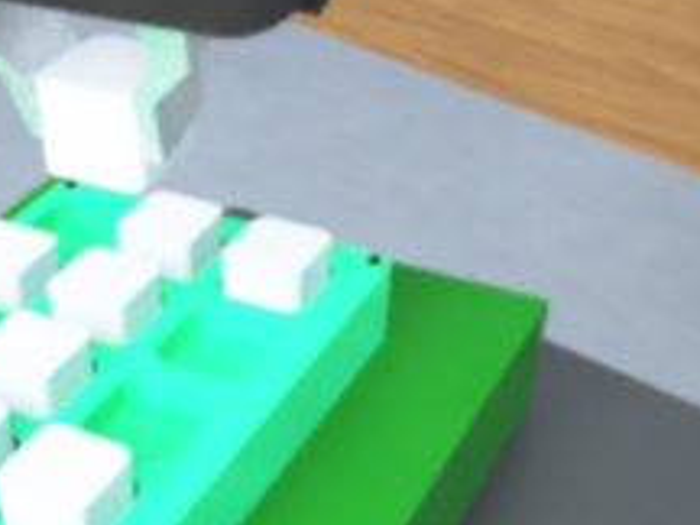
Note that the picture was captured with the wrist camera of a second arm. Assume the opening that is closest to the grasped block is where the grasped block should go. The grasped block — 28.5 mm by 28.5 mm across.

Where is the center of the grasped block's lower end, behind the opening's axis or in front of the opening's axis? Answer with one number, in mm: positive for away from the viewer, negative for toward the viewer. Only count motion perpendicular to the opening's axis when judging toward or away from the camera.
-1.6
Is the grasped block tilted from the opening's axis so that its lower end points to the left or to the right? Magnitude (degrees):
Left, 0.5°
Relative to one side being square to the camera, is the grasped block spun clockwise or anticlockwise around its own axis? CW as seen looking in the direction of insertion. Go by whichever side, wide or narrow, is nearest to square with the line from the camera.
Clockwise
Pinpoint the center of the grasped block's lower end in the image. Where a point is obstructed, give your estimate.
(121, 155)
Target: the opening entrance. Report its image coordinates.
(147, 416)
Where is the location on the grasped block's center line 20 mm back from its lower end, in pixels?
(115, 76)
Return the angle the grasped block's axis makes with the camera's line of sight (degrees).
63.2°
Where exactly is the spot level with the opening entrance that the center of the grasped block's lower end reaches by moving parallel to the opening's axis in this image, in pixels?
(145, 419)
